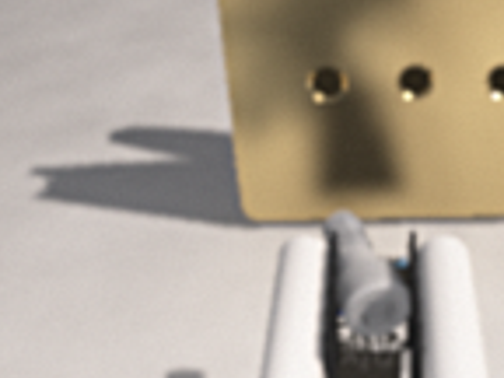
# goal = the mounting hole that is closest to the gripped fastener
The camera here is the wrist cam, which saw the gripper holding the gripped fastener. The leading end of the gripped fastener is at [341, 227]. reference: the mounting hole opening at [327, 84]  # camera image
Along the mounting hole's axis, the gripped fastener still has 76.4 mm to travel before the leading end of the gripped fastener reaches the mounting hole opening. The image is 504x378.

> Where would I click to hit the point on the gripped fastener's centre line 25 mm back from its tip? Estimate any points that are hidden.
[375, 303]

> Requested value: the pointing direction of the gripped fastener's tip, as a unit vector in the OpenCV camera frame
[-0.27, -0.59, 0.76]

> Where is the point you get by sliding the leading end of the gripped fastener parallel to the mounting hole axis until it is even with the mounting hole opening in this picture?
[350, 80]

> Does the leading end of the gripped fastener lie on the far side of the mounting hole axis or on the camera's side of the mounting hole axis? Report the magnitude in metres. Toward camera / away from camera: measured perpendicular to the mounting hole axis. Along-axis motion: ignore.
camera's side, 0.0018 m

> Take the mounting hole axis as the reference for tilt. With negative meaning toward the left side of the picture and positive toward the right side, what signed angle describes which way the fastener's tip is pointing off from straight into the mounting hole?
-15.7°

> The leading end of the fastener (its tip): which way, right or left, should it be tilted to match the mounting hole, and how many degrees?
Right, 15.7°

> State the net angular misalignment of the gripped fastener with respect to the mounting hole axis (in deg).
15.7°
